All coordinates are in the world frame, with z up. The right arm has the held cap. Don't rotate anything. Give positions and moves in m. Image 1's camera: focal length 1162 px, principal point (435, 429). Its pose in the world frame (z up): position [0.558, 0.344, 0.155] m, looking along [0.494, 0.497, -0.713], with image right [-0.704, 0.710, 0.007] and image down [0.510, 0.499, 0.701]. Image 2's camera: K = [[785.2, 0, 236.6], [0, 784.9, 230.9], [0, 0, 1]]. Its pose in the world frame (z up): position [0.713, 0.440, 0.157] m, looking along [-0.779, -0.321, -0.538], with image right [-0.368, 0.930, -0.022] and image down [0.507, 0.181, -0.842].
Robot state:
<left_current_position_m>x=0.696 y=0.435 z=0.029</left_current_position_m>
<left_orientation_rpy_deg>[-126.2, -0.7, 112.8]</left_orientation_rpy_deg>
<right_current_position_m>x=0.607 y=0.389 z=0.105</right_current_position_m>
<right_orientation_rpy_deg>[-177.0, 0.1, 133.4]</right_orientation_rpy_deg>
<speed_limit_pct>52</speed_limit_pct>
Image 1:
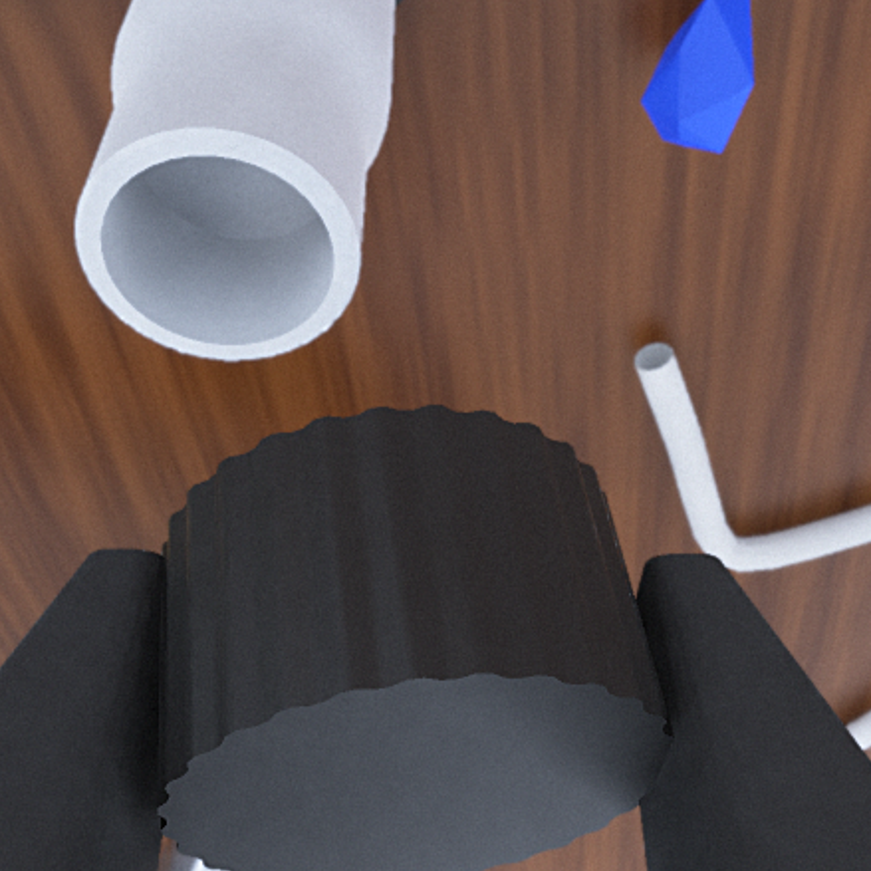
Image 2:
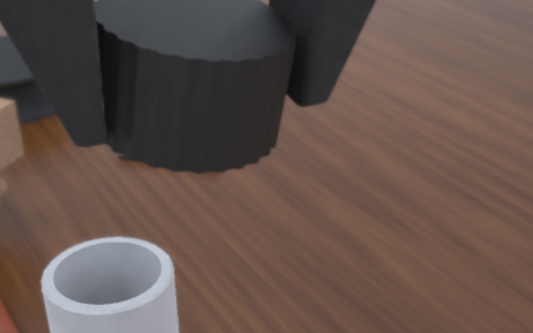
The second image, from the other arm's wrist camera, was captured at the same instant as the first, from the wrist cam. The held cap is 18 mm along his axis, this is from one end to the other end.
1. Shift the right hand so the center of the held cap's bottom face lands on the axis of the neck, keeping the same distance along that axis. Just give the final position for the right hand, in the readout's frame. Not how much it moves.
x=0.614 y=0.375 z=0.105
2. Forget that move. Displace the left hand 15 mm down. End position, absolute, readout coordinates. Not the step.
x=0.696 y=0.435 z=0.014
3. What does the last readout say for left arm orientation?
[-126.2, -0.7, 112.8]
